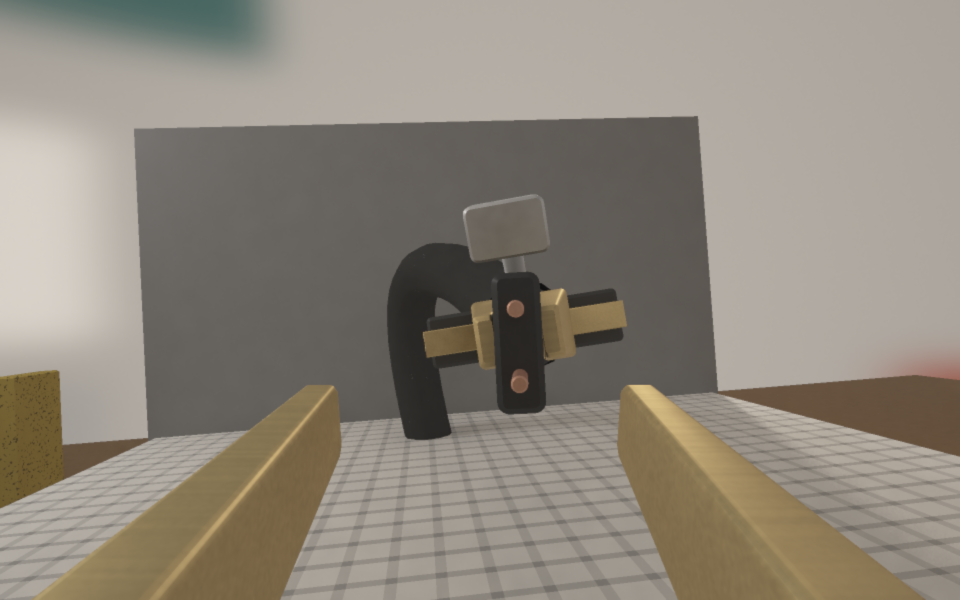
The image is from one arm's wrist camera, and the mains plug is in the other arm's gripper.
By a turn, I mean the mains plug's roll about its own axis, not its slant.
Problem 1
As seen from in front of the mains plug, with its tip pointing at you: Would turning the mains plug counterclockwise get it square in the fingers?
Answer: yes

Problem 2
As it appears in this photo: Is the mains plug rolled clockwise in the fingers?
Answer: yes

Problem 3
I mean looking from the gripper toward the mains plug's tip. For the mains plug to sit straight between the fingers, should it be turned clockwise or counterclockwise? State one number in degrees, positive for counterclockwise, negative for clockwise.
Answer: -6

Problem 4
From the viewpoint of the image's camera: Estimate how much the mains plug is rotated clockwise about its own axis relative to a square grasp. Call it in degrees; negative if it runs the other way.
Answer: 6
